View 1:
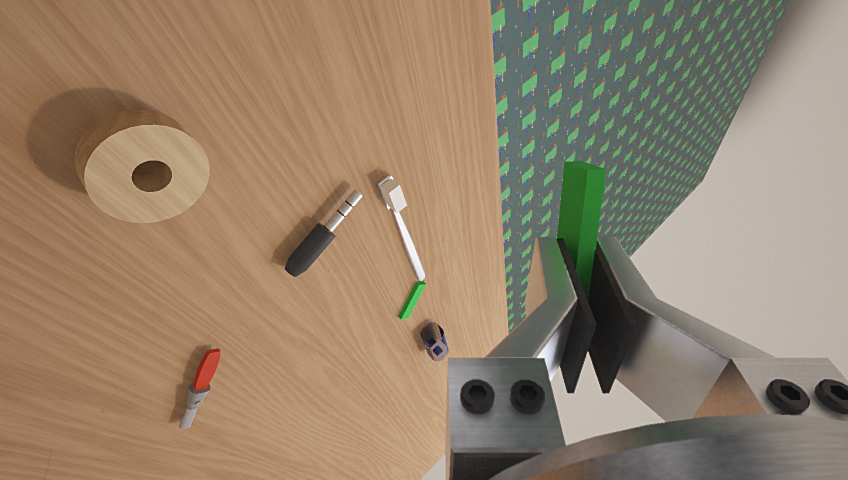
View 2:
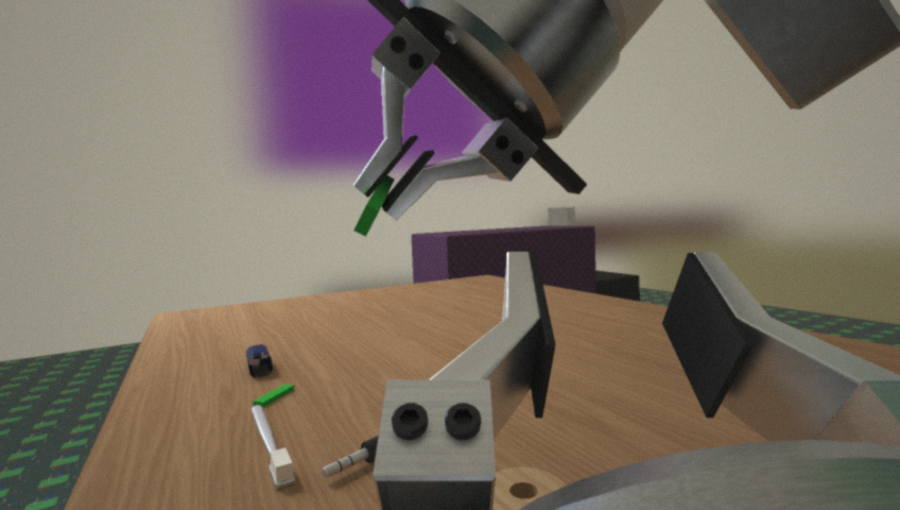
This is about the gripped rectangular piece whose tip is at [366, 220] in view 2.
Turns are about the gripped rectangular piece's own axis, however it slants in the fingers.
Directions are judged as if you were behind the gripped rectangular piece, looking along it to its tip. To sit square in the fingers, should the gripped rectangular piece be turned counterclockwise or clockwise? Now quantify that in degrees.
counterclockwise, 12.9°
